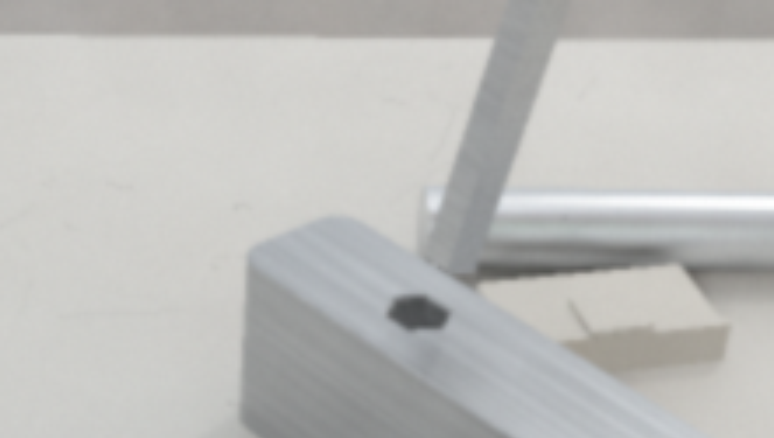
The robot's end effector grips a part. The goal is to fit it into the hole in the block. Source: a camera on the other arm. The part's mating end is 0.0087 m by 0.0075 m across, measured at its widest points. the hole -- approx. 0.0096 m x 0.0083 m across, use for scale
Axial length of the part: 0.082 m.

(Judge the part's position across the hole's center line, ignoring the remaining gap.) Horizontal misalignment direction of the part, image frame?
right
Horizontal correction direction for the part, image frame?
left
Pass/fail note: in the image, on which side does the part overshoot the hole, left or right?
Right
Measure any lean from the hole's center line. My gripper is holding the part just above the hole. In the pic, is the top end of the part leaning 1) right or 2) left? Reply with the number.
1
